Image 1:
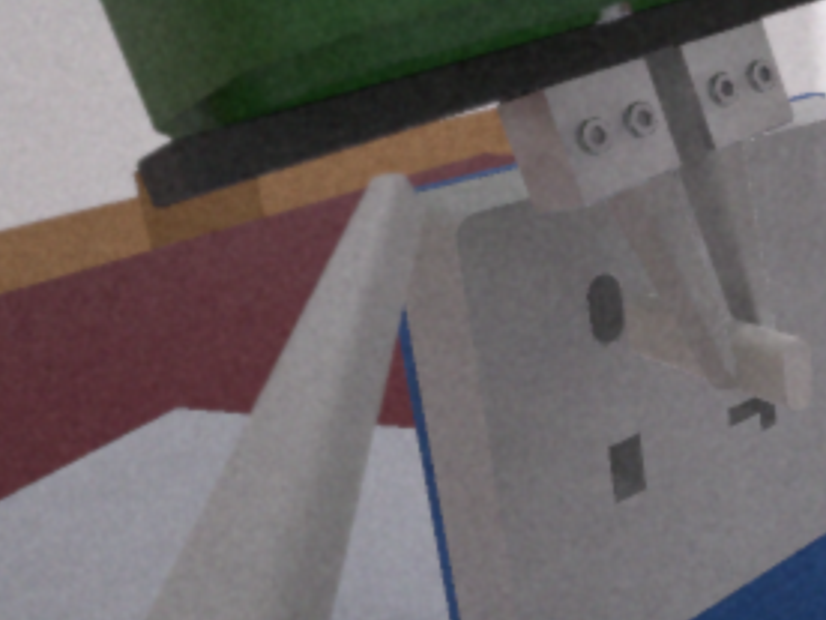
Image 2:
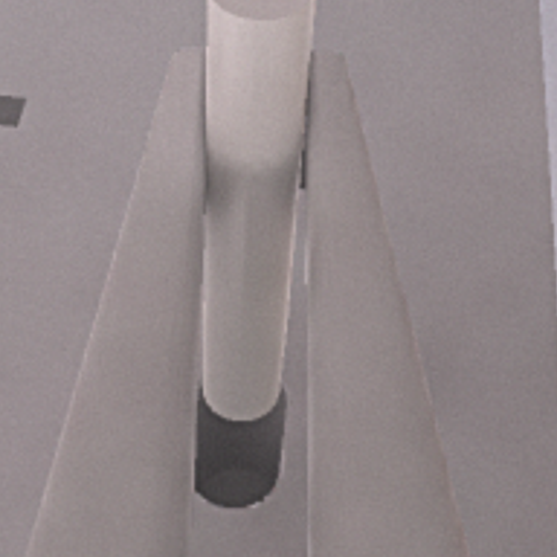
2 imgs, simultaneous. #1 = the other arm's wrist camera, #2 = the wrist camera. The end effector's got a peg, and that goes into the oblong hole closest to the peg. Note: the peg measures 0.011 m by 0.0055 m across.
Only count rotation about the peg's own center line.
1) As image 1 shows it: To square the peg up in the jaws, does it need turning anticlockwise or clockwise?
Anticlockwise
